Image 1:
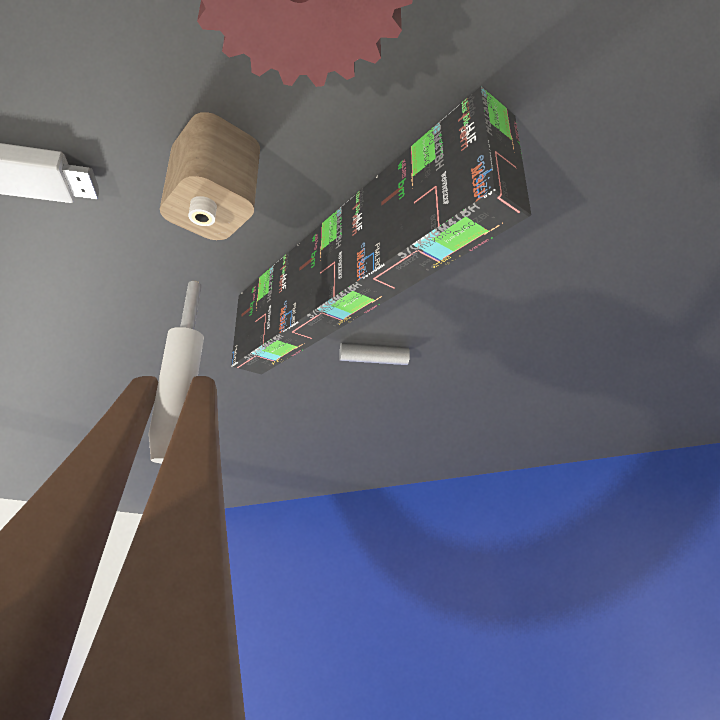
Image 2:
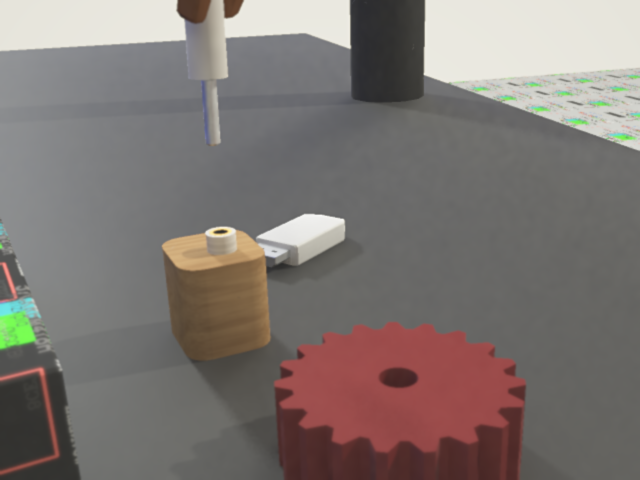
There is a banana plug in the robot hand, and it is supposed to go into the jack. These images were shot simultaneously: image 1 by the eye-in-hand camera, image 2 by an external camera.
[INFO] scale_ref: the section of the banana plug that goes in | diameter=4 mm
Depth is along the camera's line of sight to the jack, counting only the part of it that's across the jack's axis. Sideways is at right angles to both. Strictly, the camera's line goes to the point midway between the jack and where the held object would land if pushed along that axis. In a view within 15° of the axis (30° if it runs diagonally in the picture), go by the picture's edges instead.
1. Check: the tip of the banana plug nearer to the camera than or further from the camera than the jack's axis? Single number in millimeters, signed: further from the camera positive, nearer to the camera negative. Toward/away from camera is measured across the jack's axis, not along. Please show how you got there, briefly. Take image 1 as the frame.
Image 1: tip at (195, 282), jack at (201, 217)
Image 2: tip at (213, 144), jack at (220, 232)
Let g be the gap along the axis, d the offset away from image 1's camera, and s the offset to the right in image 1
s ≈ 0.9 mm
In image 1 it looks 19.7 mm out along the axis: 0.8 g + 0.6 d = 19.7
In image 2 it looks 0.0 mm across the axis (right is positive): -0.61 d - 0.8 s = 0.0
Solving: g = 25.5 mm, d = -1.2 mm
So: -1.2
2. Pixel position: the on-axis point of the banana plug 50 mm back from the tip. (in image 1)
(167, 441)
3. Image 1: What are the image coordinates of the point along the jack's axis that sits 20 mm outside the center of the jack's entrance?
(194, 269)
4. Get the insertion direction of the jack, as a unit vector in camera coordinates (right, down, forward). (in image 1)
[0.00, -0.92, 0.40]
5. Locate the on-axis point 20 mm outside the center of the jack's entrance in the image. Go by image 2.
(214, 163)
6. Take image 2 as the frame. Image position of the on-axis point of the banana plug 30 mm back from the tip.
(204, 30)
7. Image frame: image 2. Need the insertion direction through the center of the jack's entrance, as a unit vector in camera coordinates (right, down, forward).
[0.03, 0.94, 0.35]
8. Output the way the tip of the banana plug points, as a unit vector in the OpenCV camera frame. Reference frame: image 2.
[0.02, 0.94, 0.33]
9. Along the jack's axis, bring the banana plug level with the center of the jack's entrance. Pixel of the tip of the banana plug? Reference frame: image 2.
(220, 233)
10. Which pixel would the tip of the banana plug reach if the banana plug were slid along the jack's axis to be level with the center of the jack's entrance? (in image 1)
(205, 216)
